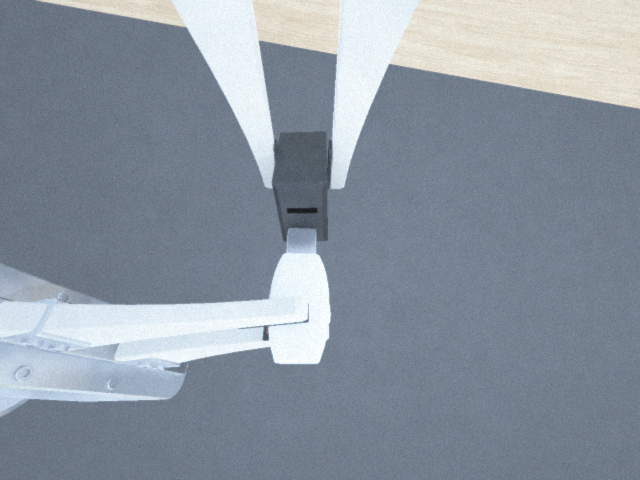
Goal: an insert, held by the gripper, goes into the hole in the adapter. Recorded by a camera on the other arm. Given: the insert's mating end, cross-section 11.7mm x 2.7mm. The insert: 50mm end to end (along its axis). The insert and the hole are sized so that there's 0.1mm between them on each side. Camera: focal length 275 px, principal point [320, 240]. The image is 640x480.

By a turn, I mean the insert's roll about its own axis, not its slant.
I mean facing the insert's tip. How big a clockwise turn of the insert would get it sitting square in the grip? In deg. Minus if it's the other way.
22
